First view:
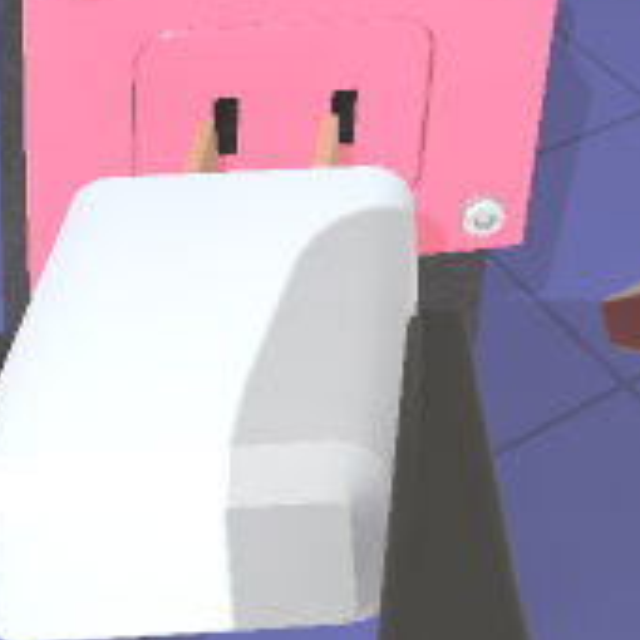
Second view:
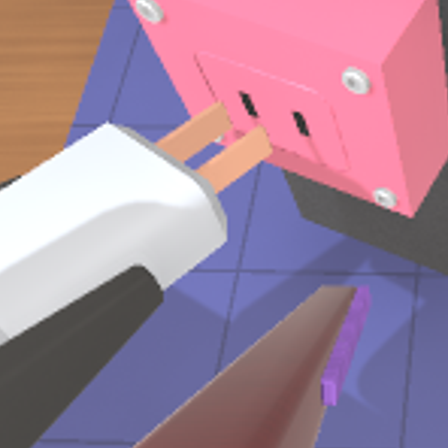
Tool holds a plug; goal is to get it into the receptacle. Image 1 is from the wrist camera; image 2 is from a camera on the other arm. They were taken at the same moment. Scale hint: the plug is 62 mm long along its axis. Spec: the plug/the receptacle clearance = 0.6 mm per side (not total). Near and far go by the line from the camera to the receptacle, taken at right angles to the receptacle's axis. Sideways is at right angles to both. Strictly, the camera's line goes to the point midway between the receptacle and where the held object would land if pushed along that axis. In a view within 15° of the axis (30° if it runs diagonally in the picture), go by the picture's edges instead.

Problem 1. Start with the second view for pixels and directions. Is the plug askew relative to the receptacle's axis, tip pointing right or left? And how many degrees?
Right, 16°

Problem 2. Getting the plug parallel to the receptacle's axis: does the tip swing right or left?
Left

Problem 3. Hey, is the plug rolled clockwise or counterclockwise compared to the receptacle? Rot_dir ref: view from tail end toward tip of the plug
Counterclockwise

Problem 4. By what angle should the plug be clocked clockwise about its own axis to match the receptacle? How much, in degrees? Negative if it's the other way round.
7

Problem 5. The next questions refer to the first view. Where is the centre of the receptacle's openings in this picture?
[284, 122]

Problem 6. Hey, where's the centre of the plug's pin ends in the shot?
[271, 141]

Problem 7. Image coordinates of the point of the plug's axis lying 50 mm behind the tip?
[197, 461]

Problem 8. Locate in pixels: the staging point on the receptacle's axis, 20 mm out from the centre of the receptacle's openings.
[313, 242]

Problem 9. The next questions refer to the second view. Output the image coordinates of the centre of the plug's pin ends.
[246, 125]

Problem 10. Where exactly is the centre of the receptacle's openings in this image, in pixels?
[274, 114]

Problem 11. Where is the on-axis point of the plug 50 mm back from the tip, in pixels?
[27, 280]

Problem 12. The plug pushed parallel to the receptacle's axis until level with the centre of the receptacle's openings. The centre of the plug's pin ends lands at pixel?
[262, 104]

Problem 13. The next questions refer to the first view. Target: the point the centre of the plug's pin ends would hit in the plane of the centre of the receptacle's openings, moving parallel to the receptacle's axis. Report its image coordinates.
[264, 108]

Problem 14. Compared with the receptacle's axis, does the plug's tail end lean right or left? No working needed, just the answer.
Left

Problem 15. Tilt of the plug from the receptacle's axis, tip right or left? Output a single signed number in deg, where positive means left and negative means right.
-12

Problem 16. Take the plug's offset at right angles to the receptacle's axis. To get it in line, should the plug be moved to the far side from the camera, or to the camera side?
To the far side from the camera, 2.5 mm.

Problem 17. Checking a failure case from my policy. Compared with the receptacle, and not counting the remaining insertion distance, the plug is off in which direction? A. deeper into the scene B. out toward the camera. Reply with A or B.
B
